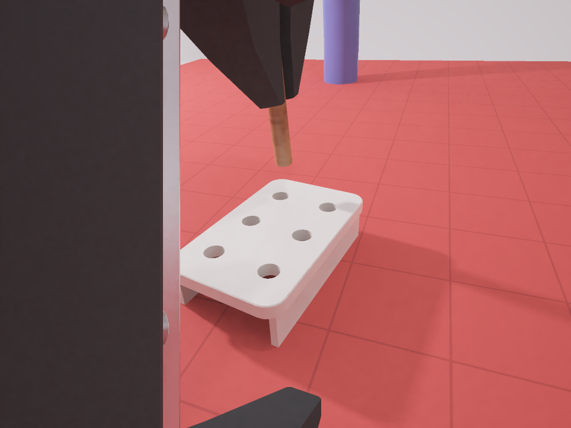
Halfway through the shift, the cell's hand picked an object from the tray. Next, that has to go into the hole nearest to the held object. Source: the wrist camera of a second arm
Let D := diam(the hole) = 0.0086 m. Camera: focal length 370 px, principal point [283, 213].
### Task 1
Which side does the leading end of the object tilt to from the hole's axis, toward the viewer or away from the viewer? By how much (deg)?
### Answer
7 degrees away
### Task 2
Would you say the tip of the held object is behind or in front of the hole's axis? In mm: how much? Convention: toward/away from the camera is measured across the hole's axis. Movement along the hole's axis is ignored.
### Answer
4 mm behind
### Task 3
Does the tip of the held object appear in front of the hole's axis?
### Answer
no
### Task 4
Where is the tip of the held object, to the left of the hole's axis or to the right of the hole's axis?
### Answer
right
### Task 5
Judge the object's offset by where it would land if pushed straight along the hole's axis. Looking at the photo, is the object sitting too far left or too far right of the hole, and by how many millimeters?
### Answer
Too far right, 3 mm
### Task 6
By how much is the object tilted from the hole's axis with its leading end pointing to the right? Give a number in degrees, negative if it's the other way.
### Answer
4
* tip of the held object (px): [283, 162]
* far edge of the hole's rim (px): [280, 192]
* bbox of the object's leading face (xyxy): [275, 158, 292, 166]
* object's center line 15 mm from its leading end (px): [280, 134]
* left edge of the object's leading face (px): [275, 163]
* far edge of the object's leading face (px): [283, 158]
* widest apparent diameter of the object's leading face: 17 px
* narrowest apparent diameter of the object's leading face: 9 px
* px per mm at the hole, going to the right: 2.0
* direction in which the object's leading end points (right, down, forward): [0.11, 0.78, 0.62]
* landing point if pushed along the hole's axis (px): [285, 191]
